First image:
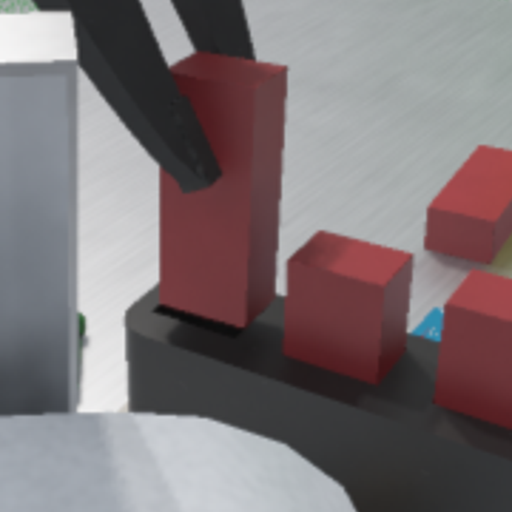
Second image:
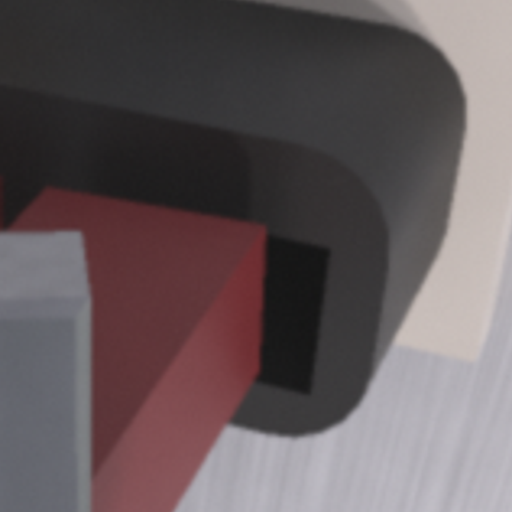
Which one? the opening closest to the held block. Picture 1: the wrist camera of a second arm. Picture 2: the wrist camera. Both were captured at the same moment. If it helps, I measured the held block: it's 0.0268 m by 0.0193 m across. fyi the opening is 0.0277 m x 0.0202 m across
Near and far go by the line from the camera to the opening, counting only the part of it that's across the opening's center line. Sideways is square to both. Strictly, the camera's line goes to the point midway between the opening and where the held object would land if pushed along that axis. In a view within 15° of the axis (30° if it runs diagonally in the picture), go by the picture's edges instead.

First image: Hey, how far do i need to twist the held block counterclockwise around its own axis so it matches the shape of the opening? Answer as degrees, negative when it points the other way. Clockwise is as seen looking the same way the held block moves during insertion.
-3

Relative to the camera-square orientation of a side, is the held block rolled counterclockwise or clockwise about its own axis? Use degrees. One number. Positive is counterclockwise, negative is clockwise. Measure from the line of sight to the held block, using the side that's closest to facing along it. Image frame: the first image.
-26

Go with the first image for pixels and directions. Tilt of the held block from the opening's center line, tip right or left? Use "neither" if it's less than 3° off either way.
neither

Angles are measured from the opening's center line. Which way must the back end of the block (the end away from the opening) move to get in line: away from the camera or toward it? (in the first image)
Toward it

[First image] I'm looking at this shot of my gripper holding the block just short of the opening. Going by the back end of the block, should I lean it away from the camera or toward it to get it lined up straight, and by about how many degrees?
Toward the camera, 2°

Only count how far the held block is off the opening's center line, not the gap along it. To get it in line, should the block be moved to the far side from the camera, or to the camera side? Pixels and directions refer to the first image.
To the far side from the camera, 6.7 mm.

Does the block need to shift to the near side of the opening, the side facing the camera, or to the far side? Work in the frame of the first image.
far
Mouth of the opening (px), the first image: x=209, y=308
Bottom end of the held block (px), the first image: x=217, y=301
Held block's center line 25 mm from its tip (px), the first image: x=219, y=221
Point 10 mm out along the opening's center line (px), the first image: x=209, y=279
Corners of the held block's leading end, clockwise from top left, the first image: x=158, y=303, x=191, y=276, x=275, y=299, x=245, y=329
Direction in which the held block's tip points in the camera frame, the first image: [0.02, 0.90, 0.43]
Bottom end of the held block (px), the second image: x=154, y=279
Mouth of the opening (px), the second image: x=211, y=299
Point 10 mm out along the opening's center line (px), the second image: x=183, y=337
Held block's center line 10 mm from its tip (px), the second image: x=123, y=321
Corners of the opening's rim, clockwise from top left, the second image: x=110, y=199, x=331, y=248, x=310, y=395, x=104, y=344
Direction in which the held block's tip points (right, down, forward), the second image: [0.39, -0.59, 0.71]
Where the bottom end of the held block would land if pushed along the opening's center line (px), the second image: x=174, y=255
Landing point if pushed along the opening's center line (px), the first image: x=217, y=321
